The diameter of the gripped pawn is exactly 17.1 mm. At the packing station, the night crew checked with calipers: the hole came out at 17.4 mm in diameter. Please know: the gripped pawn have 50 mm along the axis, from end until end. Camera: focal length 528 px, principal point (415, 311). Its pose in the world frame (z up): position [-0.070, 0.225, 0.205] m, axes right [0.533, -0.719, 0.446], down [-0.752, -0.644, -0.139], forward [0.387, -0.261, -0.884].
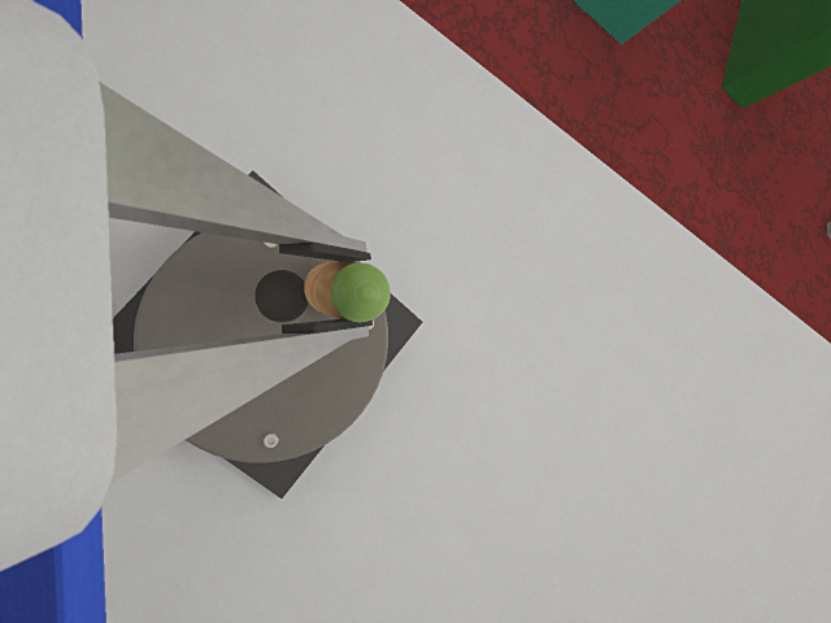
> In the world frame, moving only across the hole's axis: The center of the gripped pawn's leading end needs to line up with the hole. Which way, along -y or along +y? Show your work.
Move right ≈ -15.2 mm, along [0.64, -0.76, 0.14]
Move down in the image ≈ 2.8 mm, along [-0.74, -0.65, -0.16]
y: -15.2 × -0.76 + 2.8 × -0.65 = 9.7 mm
Answer: +y

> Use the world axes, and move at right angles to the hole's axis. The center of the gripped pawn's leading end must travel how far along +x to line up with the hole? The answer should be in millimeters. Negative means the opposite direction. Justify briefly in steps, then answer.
Move right ≈ -15.2 mm, along [0.64, -0.76, 0.14]
Move down in the image ≈ 2.8 mm, along [-0.74, -0.65, -0.16]
x: -15.2 × 0.64 + 2.8 × -0.74 = -11.8 mm
Answer: -11.8

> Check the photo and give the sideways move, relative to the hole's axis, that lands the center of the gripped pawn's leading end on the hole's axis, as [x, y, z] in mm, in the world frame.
[-11.7, 9.8, -2.5]

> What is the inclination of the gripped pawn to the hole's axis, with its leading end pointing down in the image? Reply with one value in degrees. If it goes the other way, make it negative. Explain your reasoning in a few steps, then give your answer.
Leading end at (329, 288)
50 mm back along its center line: (367, 293)
If it were straight, that would be at (364, 284)
The difference has a component of 9.4 px down in the image
At about 4.09 px/mm, that's 9.4 / 4.09 = 2.3 mm
Its tail end leans asin(2.3 / 50) = 3° that way, so its leading end points up in the image
Answer: -3

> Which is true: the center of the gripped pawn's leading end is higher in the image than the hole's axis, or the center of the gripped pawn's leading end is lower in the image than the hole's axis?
Higher

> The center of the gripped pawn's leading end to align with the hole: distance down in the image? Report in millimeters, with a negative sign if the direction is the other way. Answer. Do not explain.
2.8

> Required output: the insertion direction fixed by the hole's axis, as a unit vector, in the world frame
[0.21, 0.00, -0.98]

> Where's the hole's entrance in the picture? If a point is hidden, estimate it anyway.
(282, 296)

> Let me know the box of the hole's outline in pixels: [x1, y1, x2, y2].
[254, 270, 308, 322]

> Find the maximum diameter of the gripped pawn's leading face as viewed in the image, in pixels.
48 px

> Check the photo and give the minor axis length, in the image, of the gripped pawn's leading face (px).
48 px

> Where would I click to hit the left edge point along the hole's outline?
(254, 296)

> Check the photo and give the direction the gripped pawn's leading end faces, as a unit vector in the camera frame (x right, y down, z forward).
[-0.34, -0.07, 0.94]

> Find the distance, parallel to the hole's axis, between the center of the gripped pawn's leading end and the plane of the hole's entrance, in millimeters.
Can't tell exactly when looking along the axis: about 0 to 6 mm. A look from the side would help.

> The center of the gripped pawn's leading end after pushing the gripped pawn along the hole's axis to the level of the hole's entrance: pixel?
(328, 288)

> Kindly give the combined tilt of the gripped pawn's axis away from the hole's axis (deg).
3 deg
